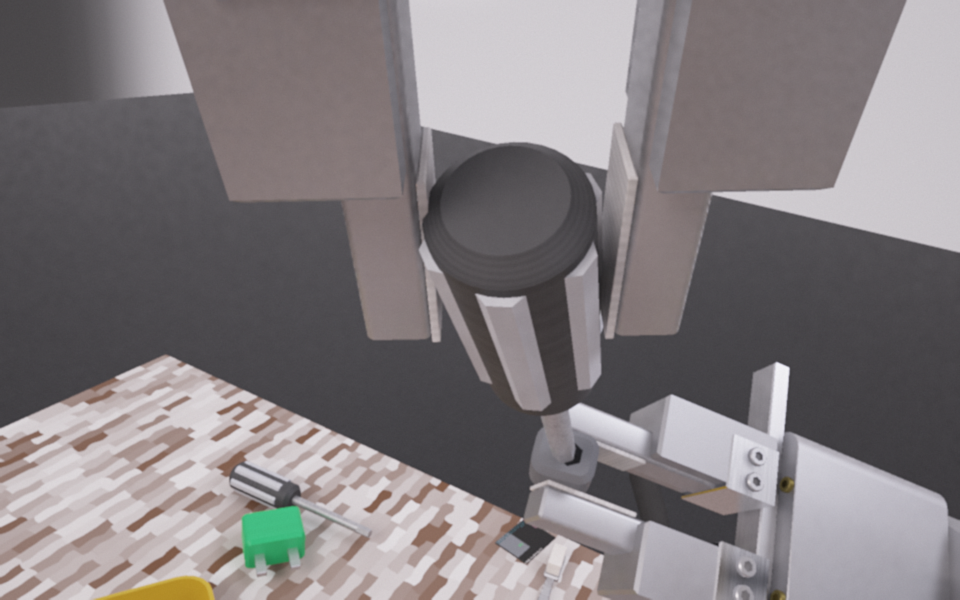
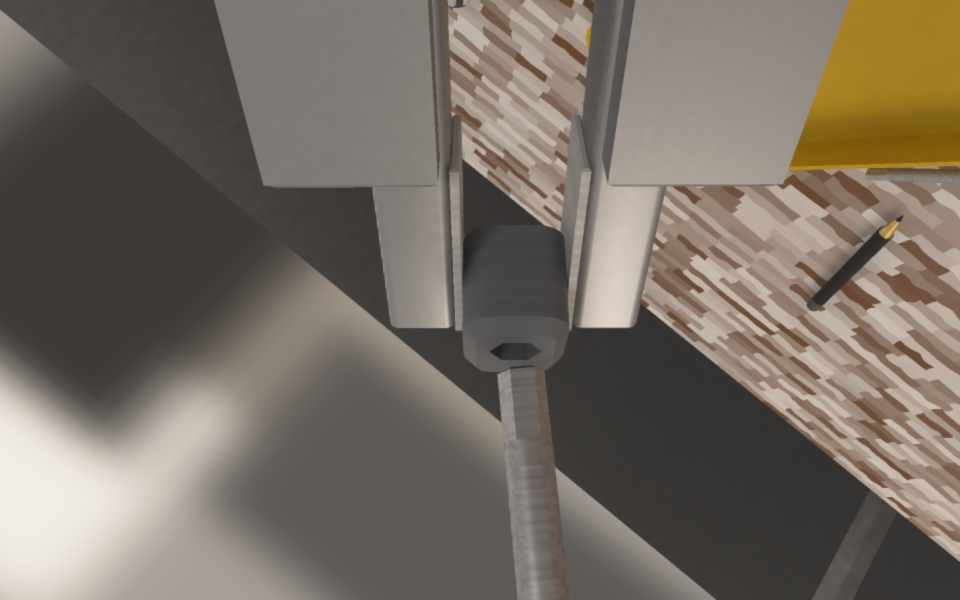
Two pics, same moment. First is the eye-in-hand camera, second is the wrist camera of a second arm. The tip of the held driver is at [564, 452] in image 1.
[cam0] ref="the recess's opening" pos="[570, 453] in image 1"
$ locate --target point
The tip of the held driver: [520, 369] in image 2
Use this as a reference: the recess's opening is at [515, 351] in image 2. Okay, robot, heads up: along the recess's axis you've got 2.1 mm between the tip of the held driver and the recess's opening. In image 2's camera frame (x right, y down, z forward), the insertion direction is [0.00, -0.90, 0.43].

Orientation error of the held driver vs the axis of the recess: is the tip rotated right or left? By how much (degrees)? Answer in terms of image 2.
Left, 4 deg

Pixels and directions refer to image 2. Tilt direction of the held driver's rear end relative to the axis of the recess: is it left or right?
Right

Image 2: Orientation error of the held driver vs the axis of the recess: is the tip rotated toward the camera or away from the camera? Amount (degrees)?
Toward, 7 deg

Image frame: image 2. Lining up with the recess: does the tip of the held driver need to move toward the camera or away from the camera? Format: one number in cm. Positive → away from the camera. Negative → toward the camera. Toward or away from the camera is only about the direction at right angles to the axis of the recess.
-0.18

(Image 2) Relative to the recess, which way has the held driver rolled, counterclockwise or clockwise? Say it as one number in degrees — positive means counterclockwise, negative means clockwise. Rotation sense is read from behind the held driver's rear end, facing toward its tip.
1

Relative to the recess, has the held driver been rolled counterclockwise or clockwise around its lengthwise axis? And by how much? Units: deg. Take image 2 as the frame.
Counterclockwise, 1 deg
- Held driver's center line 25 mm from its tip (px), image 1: [558, 427]
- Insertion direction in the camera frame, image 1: [0.02, 0.48, 0.88]
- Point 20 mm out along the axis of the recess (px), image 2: [518, 497]
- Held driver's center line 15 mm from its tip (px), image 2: [531, 478]
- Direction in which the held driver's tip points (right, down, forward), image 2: [-0.08, -0.94, 0.32]
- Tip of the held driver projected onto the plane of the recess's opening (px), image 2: [520, 356]
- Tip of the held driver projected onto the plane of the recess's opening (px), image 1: [563, 454]
